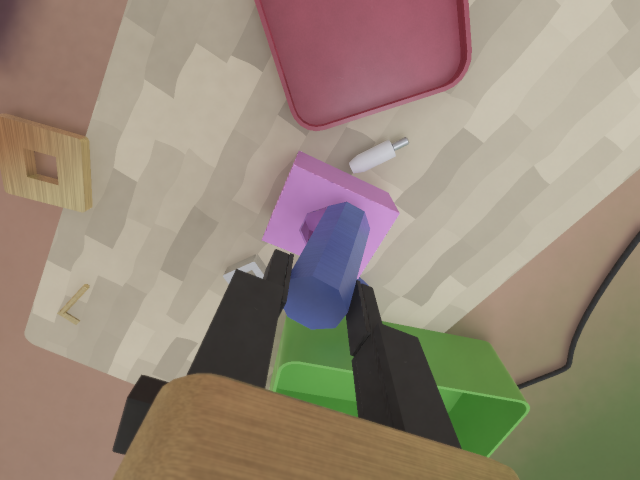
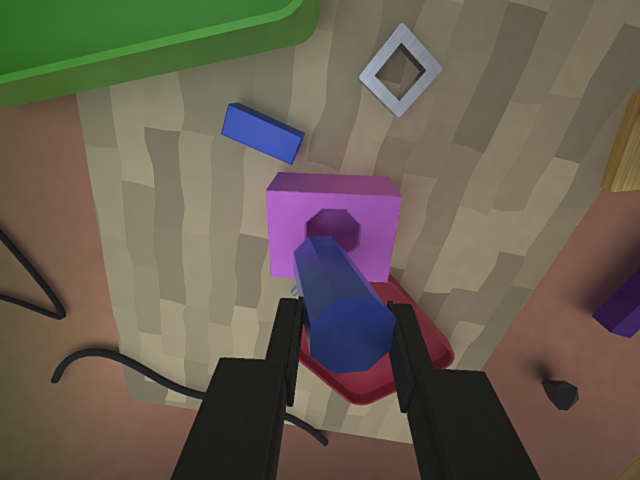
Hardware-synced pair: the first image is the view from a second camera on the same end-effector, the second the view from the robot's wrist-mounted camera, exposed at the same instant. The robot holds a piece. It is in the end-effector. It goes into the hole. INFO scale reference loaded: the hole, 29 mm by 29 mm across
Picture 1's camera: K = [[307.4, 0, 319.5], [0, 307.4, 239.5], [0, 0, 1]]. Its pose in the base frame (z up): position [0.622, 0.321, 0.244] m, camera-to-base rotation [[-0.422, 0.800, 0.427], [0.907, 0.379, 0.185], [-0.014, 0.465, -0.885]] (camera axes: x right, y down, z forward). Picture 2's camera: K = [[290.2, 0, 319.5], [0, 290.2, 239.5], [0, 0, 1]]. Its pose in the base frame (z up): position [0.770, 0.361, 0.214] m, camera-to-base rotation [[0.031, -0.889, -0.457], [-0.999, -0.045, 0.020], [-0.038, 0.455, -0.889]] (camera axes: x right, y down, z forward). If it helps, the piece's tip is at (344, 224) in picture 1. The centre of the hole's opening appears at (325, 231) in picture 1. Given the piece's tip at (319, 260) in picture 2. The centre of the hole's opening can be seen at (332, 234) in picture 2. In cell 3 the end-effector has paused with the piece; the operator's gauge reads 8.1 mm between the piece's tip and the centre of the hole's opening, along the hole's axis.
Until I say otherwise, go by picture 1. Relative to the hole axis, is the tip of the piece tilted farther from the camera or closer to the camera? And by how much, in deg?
Closer, 3.4°
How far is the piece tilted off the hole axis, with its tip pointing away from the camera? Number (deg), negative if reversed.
-3.4
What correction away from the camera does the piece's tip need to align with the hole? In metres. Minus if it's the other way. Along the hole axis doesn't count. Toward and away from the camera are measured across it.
0.008
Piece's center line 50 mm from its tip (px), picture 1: (323, 276)
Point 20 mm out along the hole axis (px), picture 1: (325, 246)
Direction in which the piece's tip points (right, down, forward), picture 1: [0.26, -0.52, 0.81]
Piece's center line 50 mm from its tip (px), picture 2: (339, 307)
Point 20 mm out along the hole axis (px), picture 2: (332, 252)
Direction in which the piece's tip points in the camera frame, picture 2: [-0.16, -0.29, 0.94]
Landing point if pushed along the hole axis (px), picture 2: (319, 253)
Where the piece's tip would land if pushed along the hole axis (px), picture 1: (344, 219)
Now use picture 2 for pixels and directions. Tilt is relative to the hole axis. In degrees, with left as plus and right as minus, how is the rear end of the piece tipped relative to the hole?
-11.3°
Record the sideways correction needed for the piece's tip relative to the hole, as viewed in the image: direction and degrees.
Right, 11.3°
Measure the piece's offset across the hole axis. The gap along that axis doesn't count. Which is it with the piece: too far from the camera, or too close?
Too far from the camera, 12 mm.
